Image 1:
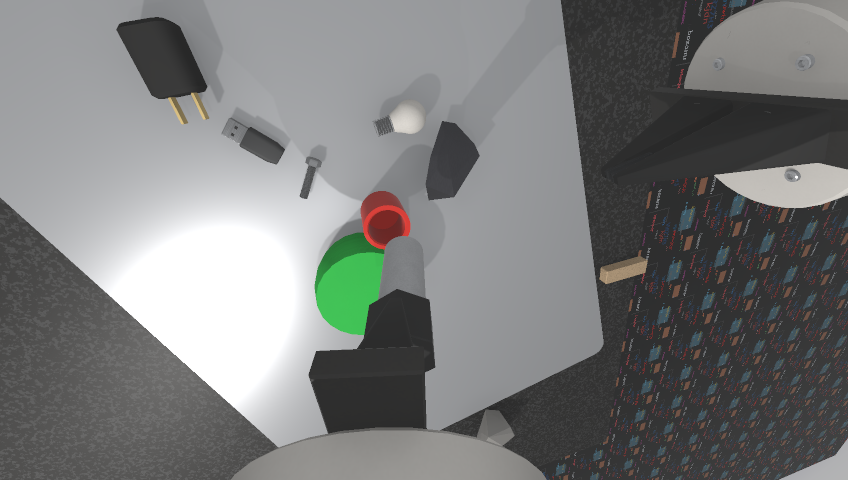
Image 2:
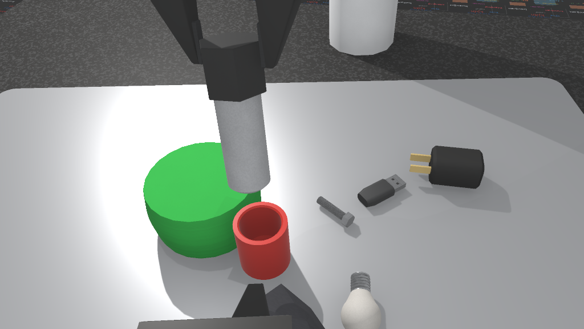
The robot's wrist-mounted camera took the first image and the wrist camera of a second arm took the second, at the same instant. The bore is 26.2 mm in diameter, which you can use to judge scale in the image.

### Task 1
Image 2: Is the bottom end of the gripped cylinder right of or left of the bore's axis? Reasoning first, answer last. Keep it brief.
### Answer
Tip at (249, 183), bore at (260, 222)
Gap along the axis ≈ 39.3 mm
Pushed straight in, it lands at (256, 228)
Its miss has a component of 4.1 px left
Scale that way ≈ 1.65 px/mm
Offset = 4.1 / 1.65 = 2.5 mm
=> left
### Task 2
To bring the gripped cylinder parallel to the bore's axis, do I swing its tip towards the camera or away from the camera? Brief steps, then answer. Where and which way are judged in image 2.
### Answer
If it were straight, the gripped cylinder would be seen about 45° from end-on
It's seen about 58° from end-on
Its tail end leans 58 - 45 = 13° away from the camera, so its tip points towards the camera
=> away
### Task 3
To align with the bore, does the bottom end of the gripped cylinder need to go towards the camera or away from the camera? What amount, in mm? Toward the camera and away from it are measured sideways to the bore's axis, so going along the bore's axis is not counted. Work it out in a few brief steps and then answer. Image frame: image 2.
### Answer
Image 2: tip at (249, 183), bore at (260, 222)
Image 1: tip at (404, 250), bore at (387, 227)
Let g be the gap along the axis, d the offset away from image 2's camera, and s the offset to the right in image 2
s ≈ -2.5 mm
In image 2 it looks 21.6 mm out along the axis: 0.64 g + 0.77 d + 0.01 s = 21.6
In image 1 it looks 5.0 mm across the axis (right is positive): -0.95 d - 0.31 s = 5.0
Solving: g = 39.1 mm, d = -4.4 mm
=> away, 4.4 mm
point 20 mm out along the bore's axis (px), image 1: (391, 239)
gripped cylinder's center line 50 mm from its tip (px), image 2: (237, 97)
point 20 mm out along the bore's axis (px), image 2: (256, 200)
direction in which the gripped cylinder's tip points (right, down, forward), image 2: [0.07, 0.86, 0.51]
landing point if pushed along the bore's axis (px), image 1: (394, 226)
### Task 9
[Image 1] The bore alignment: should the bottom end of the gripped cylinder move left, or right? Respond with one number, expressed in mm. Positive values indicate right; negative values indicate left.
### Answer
-5.0
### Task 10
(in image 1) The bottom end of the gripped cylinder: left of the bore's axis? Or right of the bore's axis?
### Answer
right
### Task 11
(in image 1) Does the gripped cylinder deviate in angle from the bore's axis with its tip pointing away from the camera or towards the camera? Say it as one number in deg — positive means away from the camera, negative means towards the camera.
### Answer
-3
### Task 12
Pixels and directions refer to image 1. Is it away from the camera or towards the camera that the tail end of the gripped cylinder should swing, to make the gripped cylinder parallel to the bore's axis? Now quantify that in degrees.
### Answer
towards, 3 degrees
